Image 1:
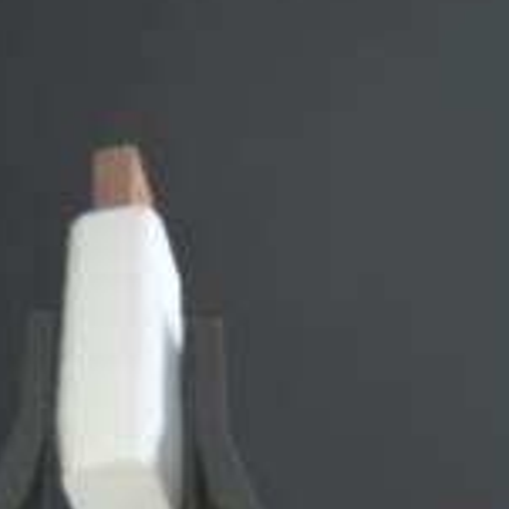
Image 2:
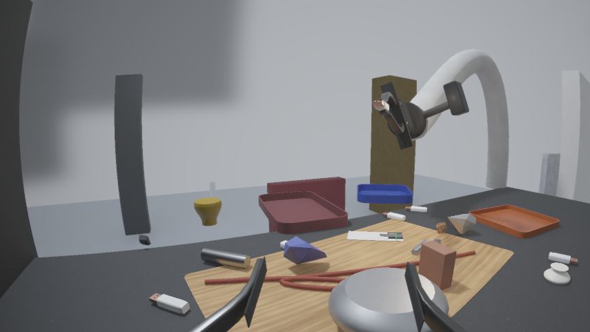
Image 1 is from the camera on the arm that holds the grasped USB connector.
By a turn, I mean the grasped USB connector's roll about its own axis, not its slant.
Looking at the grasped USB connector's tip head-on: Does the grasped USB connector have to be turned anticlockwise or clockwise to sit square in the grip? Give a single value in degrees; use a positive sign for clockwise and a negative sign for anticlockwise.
-15

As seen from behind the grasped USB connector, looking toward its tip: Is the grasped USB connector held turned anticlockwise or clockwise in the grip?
Anticlockwise

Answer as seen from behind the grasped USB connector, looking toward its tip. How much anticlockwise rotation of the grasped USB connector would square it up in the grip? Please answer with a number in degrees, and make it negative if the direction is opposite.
-15

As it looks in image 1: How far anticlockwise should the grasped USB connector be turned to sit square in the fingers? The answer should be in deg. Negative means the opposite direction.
-15
